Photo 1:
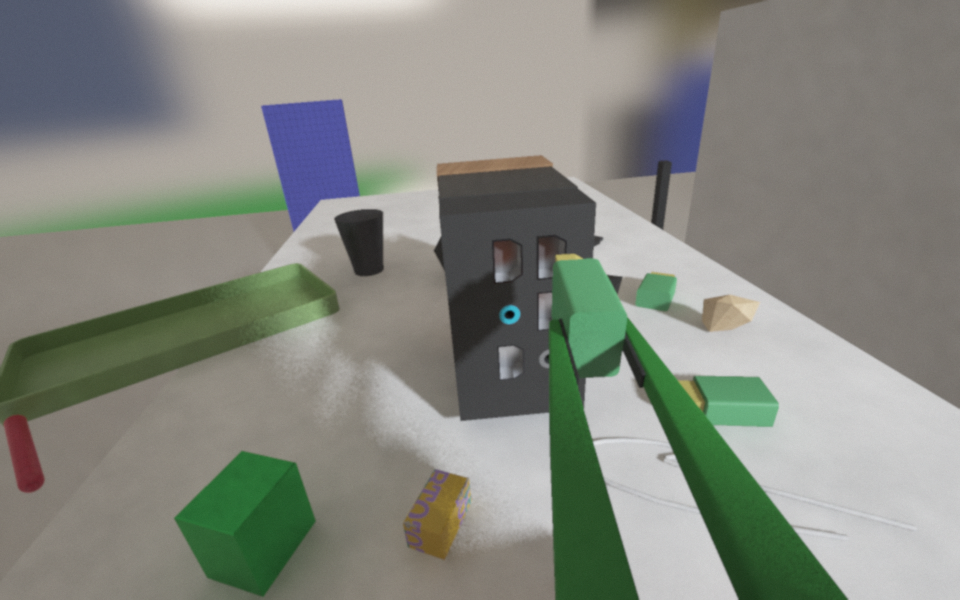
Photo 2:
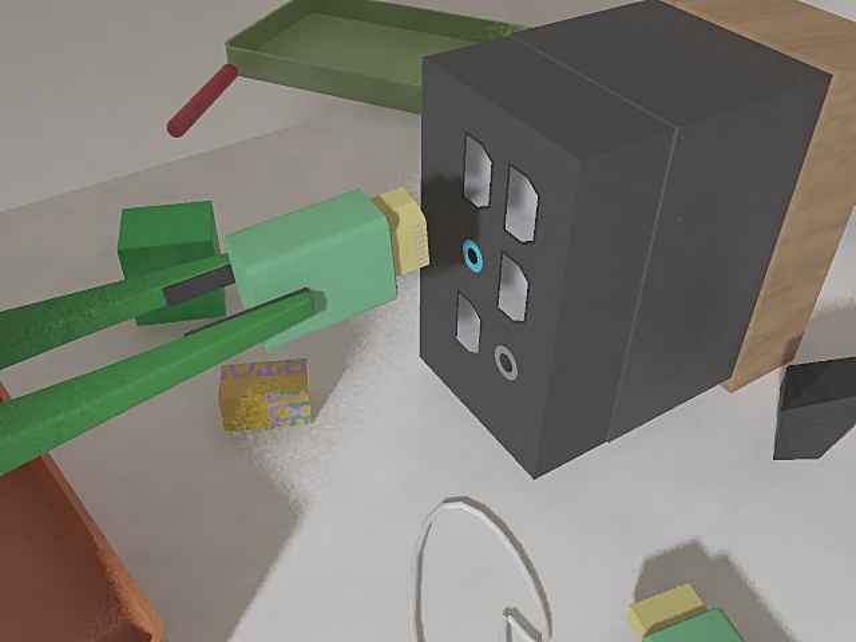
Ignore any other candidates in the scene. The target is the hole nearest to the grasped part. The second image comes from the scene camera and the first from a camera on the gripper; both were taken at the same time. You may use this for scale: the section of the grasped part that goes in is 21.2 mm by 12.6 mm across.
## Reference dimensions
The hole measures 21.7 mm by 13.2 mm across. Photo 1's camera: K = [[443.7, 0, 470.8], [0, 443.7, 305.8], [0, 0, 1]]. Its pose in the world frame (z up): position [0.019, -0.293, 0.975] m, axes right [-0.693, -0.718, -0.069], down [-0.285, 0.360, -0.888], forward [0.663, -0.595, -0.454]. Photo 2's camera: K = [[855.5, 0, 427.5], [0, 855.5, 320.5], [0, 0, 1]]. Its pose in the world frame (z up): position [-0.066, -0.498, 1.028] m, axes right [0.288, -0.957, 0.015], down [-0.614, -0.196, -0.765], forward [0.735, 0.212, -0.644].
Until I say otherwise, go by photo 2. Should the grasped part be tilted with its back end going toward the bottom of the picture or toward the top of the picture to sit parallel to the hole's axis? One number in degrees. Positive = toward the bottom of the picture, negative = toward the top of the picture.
-1
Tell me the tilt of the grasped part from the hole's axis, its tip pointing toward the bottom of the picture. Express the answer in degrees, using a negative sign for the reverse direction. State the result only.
-1
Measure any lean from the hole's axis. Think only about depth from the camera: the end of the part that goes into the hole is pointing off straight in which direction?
Toward the camera
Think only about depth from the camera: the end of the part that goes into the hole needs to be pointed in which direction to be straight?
Away from the camera
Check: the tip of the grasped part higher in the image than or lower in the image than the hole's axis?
Higher
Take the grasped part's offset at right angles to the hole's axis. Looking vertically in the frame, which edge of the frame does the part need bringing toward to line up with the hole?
The bottom edge
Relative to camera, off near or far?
Near
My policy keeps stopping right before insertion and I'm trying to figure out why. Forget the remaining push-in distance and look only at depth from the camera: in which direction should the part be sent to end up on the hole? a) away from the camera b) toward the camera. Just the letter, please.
a
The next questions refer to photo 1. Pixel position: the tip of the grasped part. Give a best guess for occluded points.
(569, 276)
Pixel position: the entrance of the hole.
(551, 257)
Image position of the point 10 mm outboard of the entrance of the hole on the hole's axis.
(556, 264)
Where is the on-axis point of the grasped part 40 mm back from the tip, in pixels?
(589, 330)
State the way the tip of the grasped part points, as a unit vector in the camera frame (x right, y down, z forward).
[0.01, -0.53, 0.85]
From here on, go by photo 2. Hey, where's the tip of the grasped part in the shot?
(417, 230)
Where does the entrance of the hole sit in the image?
(521, 208)
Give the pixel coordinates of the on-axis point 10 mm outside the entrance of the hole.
(493, 218)
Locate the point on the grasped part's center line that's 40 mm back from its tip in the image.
(280, 281)
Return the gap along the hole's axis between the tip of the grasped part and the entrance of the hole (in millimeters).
36.0 mm
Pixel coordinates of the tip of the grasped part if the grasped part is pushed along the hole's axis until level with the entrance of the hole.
(522, 193)
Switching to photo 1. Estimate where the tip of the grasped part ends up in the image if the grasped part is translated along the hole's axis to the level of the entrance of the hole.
(551, 248)
